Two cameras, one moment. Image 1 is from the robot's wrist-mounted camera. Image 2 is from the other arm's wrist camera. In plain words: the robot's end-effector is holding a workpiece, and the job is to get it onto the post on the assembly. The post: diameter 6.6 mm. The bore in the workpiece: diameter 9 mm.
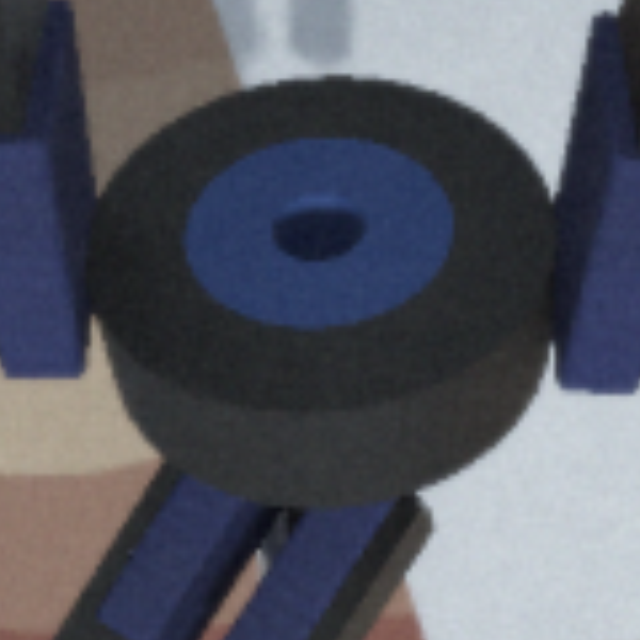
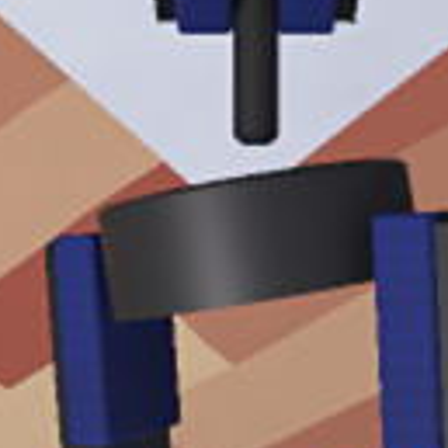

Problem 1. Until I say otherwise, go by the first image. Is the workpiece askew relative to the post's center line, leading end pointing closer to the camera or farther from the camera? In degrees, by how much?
closer, 8.5°
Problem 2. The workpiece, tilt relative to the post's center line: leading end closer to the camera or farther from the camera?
closer
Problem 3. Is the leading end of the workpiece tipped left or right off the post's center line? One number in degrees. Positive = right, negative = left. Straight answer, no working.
6.0
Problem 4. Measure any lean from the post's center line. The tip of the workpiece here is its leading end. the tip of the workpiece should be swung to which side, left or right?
left
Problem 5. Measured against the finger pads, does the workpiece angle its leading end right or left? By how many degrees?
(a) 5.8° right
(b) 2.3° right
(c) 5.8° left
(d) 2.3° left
a
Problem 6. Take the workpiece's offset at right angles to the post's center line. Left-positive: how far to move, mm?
1.2 mm
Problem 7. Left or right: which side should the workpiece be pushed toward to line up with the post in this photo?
left
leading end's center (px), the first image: [330, 333]
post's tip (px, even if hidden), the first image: [317, 366]
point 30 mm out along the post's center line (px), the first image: [324, 195]
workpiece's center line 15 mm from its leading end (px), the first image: [318, 231]
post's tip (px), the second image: [256, 143]
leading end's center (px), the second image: [251, 184]
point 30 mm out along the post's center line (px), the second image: [256, 354]
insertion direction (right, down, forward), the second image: [0.00, -1.00, 0.02]
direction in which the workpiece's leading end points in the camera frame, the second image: [-0.17, -0.98, -0.05]
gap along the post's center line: 5.9 mm
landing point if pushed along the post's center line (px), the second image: [251, 144]
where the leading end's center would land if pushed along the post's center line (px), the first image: [328, 362]
